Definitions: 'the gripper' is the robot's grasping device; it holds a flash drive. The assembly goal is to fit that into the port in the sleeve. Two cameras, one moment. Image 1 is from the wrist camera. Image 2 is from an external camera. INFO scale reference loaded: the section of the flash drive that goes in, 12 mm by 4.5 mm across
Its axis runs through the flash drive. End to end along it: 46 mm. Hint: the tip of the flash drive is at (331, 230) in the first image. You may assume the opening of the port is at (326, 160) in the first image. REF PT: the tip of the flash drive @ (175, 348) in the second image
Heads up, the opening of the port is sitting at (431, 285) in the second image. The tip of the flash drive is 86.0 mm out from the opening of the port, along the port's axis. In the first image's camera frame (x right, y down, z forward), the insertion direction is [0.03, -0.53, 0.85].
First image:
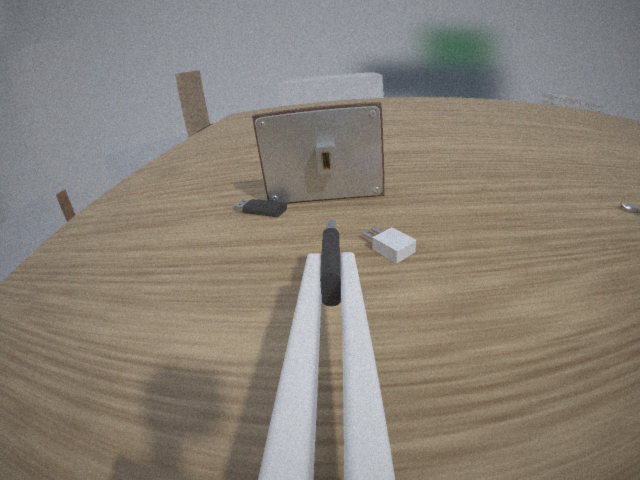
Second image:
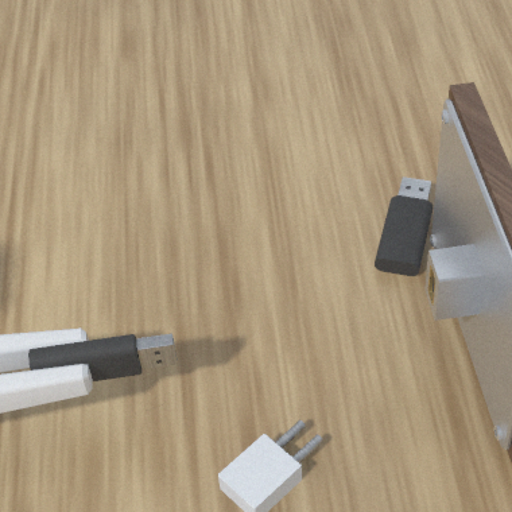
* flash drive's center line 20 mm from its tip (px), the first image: (331, 252)
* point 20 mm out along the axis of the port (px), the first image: (325, 169)
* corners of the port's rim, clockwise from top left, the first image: (322, 153), (328, 152), (330, 168), (323, 168)
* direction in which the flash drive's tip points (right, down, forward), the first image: [0.03, -0.53, 0.85]
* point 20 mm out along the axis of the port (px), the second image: (371, 294)
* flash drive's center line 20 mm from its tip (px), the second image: (114, 357)
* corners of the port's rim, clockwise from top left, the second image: (431, 268), (434, 279), (432, 303), (428, 291)
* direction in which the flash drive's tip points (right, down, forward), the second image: [0.99, -0.14, 0.07]
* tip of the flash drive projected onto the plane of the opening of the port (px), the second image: (432, 311)
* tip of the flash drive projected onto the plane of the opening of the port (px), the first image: (331, 172)

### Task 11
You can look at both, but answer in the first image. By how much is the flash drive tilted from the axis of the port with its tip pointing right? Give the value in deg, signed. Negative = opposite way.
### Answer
0.0

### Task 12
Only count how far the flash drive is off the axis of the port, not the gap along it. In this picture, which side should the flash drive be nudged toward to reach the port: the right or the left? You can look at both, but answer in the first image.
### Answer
It should be nudged toward the left.

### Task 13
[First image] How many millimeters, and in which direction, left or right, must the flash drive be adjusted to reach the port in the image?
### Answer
4.2 mm, left

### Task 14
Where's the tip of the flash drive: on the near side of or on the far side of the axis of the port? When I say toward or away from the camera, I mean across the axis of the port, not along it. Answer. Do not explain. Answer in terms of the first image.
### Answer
far side

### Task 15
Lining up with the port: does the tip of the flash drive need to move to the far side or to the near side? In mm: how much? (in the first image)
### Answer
near side, 9.2 mm

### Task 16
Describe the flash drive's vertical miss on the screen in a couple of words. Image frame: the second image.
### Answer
Too far down
